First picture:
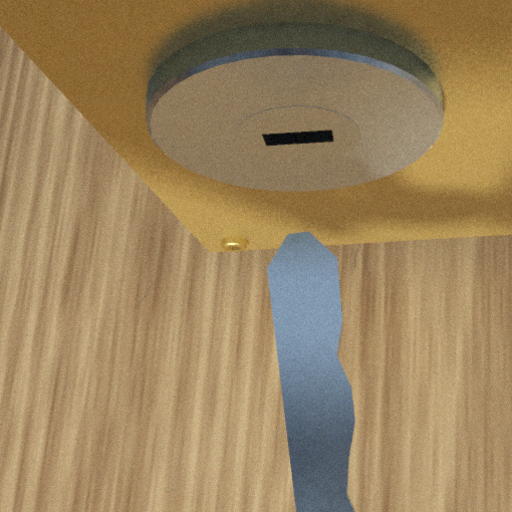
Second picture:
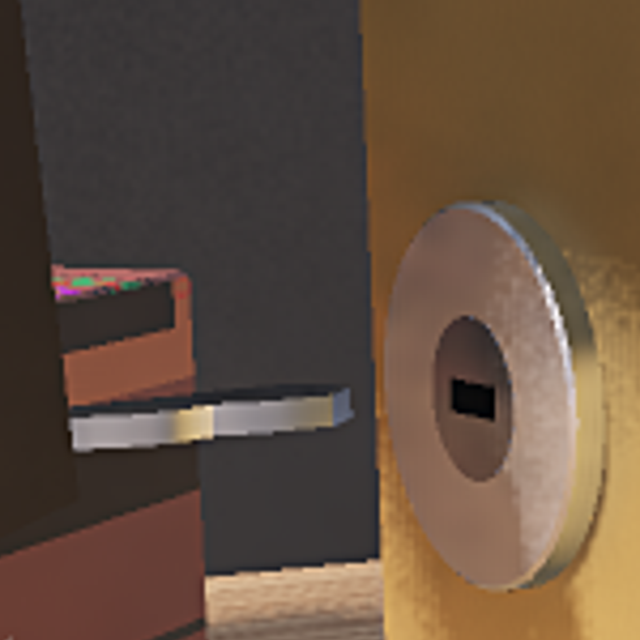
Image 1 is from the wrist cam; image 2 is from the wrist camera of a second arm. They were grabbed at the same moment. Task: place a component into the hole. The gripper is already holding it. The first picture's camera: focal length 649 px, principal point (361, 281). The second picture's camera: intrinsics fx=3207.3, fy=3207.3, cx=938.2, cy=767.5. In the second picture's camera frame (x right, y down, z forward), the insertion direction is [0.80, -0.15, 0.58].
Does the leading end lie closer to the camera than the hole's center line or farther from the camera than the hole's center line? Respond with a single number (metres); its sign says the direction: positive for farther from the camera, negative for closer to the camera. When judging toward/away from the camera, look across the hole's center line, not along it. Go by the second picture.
0.000
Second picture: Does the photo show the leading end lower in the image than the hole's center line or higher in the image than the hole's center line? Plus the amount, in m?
Higher, 0.001 m
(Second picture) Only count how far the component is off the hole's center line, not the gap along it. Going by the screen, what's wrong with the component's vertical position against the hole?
It's high
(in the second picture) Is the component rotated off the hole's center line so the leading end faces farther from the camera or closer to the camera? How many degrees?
Farther, 6 deg
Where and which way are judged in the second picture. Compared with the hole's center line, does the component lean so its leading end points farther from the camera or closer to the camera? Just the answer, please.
Farther
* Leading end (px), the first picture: (299, 236)
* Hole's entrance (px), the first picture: (298, 137)
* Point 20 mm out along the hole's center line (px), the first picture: (304, 331)
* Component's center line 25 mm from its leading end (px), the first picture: (335, 506)
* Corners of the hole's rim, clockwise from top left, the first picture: (261, 133), (332, 129), (334, 141), (266, 145)
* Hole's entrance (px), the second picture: (472, 399)
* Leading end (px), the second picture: (343, 400)
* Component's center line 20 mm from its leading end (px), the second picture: (98, 427)
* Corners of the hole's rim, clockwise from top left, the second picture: (449, 377), (495, 387), (496, 421), (450, 411)
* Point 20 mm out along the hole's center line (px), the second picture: (228, 421)
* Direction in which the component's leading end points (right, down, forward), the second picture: [0.73, -0.17, 0.66]
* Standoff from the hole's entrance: 0.011 m
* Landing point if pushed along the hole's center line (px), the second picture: (471, 389)
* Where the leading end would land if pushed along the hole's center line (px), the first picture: (296, 134)
